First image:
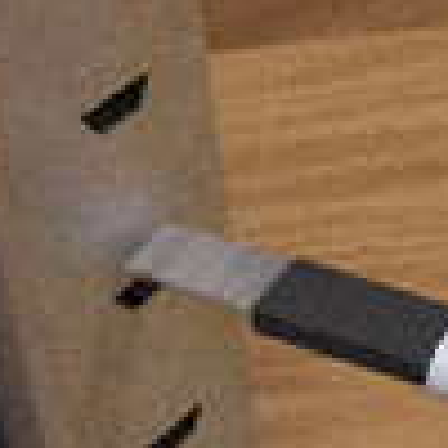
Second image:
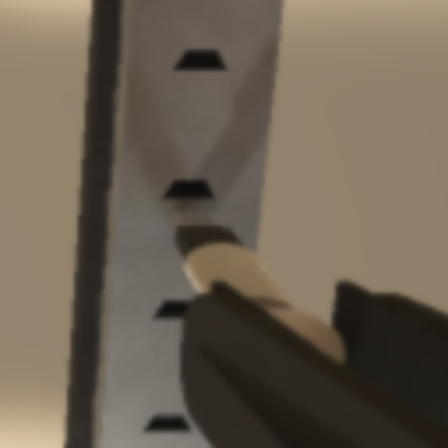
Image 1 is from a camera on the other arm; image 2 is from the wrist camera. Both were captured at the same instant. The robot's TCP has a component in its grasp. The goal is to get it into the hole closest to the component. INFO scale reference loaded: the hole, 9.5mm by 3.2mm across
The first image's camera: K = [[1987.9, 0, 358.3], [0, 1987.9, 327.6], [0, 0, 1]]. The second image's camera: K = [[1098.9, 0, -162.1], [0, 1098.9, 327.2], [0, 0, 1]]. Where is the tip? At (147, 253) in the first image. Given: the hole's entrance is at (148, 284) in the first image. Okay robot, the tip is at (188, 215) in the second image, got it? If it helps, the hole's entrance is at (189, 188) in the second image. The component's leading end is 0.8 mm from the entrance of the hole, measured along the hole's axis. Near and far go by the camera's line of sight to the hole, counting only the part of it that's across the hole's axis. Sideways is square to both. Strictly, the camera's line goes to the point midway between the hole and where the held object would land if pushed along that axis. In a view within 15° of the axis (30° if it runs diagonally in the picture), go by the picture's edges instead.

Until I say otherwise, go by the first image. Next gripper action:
Tilt the component's rear end 8 degrees down in the image and 4 degrees closer to the camera, pivoting on its tip. Shift the component 3.0 mm down in the image and 4.1 mm farther from the camera. Then slide it straight in.
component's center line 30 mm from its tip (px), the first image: (388, 330)
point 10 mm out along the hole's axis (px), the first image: (215, 320)
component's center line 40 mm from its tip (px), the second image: (224, 269)
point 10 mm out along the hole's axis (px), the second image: (206, 197)
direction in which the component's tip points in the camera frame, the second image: [0.16, -0.31, 0.94]
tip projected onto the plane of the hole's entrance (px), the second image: (187, 214)
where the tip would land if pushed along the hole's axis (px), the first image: (141, 250)
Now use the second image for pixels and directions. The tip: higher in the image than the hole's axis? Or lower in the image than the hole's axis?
lower
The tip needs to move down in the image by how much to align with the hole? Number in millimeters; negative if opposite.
-4.4
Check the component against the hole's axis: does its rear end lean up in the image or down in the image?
down
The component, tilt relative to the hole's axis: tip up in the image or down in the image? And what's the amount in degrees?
up, 6 degrees
